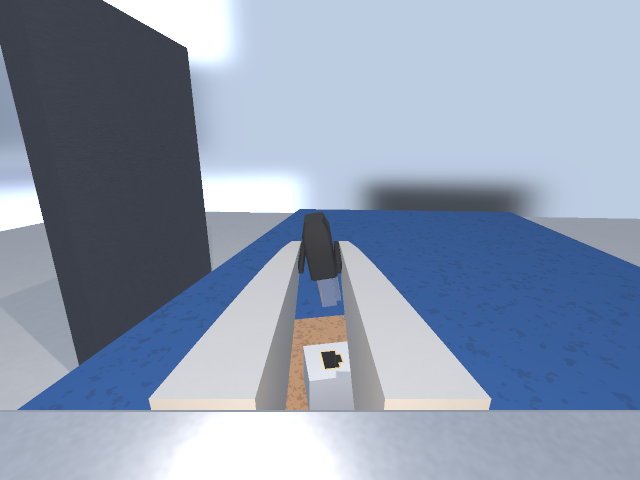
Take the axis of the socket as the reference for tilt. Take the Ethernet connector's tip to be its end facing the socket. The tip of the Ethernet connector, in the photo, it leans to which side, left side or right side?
right
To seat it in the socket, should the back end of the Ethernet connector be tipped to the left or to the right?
right
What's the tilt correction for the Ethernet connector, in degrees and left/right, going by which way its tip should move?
9.6° left
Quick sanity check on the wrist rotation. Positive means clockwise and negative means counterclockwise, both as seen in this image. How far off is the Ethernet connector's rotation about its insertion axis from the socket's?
9.5°
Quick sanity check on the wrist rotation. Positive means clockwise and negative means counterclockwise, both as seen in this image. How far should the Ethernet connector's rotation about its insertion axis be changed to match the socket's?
-9.5°
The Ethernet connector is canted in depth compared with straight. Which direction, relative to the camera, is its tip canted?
Away from the camera
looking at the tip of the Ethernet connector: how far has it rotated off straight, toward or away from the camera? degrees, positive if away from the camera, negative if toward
+5.0°
